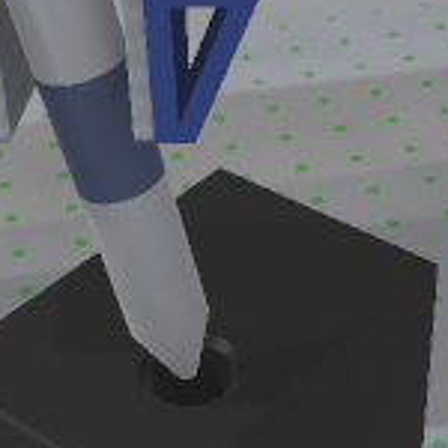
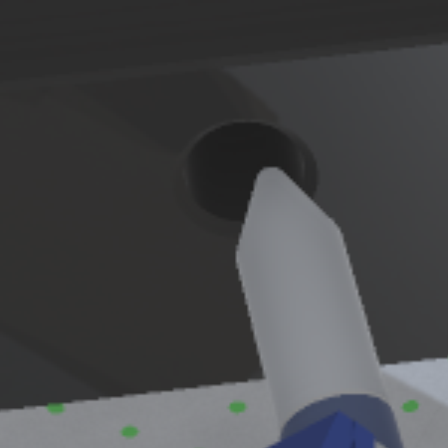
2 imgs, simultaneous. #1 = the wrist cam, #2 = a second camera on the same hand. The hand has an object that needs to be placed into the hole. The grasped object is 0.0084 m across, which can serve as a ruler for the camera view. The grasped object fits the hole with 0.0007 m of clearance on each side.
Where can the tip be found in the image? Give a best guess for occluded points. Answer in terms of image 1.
x=187, y=372

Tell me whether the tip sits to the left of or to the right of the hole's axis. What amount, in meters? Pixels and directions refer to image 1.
0.0004 m left

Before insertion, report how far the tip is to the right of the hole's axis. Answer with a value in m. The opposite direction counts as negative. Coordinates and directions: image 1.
-0.0004

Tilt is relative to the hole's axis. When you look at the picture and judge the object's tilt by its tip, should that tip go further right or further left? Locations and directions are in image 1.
The tip should go further left.

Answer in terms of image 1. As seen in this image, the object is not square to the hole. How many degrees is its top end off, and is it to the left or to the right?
9 degrees, to the left

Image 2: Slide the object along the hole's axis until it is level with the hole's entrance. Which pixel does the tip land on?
x=268, y=163

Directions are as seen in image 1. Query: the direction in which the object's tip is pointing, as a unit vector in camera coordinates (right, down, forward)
[0.19, 0.66, 0.73]

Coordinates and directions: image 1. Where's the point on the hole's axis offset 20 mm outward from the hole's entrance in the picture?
x=172, y=215

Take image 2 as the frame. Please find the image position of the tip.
x=269, y=176

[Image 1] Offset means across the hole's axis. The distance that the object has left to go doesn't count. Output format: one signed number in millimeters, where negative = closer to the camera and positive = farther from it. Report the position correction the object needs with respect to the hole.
2.4

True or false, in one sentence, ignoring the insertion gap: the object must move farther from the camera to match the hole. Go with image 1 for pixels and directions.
True, it must move farther from the camera.

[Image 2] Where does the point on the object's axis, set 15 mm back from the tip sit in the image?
x=309, y=325

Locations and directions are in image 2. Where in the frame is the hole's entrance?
x=245, y=181

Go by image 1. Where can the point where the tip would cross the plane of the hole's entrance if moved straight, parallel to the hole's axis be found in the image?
x=188, y=384

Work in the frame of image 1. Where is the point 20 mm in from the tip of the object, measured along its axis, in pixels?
x=134, y=217

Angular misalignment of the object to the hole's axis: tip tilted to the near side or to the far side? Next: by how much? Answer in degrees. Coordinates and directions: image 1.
2° to the near side

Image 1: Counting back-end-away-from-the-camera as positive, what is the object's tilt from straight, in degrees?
2 degrees

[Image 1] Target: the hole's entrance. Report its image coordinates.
x=190, y=368

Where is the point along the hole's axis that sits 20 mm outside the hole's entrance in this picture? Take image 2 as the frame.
x=268, y=359
